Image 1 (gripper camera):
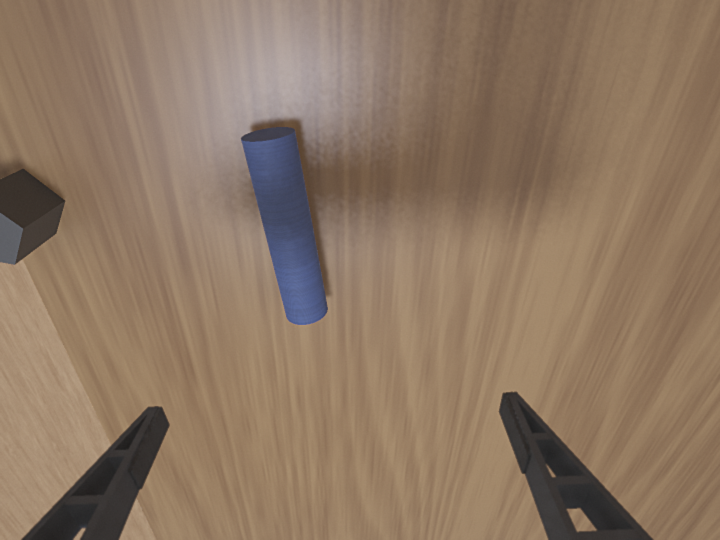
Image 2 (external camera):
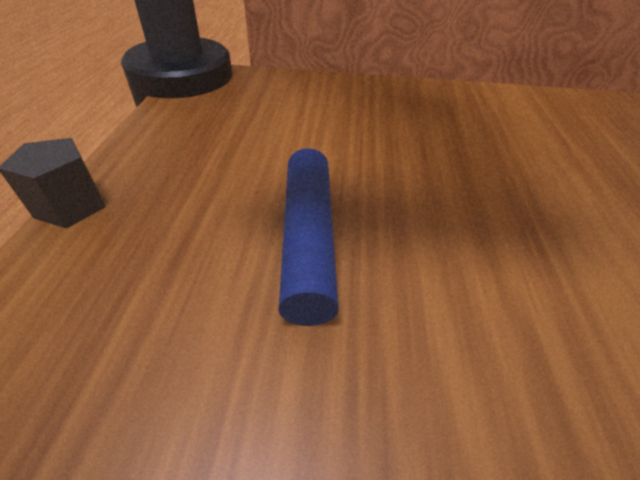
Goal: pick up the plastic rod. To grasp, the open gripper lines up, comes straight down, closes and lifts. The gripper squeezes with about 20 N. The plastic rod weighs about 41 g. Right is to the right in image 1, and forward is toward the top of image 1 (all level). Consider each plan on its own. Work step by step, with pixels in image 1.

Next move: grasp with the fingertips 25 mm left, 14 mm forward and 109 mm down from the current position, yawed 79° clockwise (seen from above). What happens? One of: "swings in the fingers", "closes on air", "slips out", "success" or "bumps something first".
Open fingertips: [253, 115] and [317, 295]
Their height above the table: 8 mm
Way in: a finger hits the plastic rod at [309, 313].
Answer: bumps something first

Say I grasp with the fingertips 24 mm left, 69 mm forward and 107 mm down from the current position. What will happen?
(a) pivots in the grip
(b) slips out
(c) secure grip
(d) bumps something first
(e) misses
Open fingertips: [164, 106] and [396, 95]
Their height above the table: 10 mm
Way in: clear.
Between the pads: nothing. They close 8 mm to the side of it.
Answer: e
